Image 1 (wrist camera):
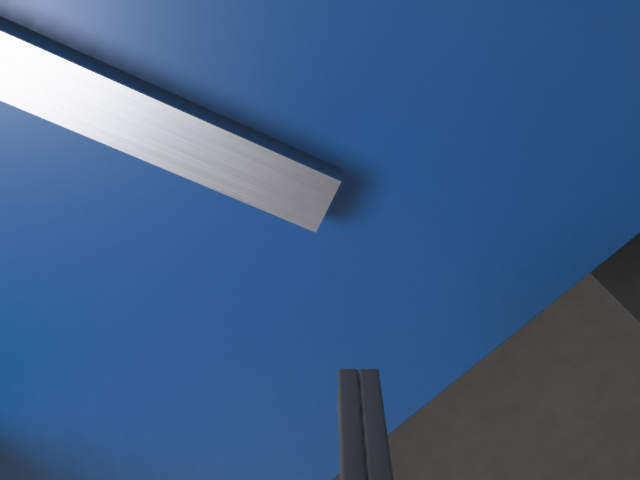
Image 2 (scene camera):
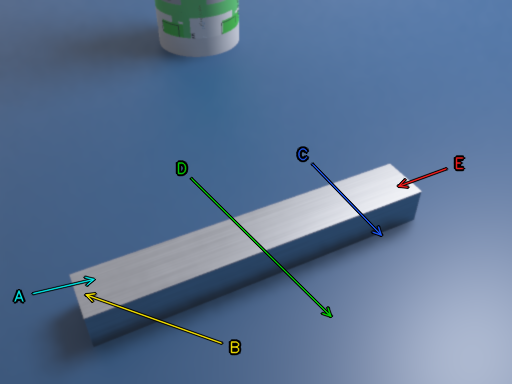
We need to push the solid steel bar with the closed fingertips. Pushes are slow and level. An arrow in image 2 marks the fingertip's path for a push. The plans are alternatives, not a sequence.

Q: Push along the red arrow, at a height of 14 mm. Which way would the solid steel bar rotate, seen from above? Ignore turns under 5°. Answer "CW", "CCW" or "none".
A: none

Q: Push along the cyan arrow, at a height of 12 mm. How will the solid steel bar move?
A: It slides along with almost no turn.
